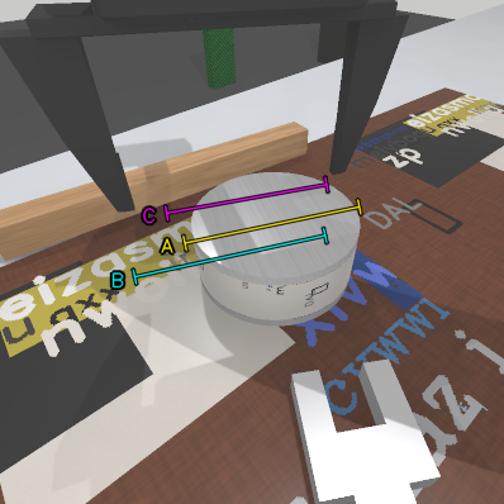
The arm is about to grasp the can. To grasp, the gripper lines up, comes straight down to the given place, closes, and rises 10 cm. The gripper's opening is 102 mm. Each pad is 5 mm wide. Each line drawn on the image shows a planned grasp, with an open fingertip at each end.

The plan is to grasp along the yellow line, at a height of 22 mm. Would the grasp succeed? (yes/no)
yes
